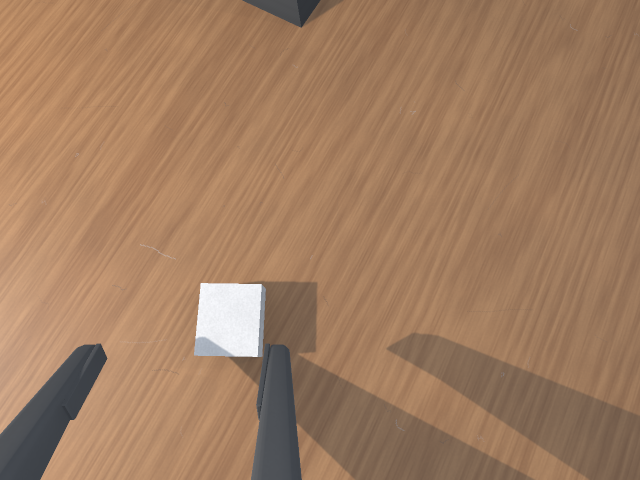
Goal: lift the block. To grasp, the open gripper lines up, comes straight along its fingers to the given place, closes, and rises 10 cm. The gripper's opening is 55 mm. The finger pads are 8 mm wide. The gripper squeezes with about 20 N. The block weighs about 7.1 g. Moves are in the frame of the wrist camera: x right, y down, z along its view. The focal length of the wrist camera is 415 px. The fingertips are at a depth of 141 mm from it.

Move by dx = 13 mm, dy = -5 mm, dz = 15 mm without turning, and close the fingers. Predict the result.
It's held firmly, and lifts cleanly.

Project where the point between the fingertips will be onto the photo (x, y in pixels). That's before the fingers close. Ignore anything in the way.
(233, 326)

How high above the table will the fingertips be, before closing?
13 mm
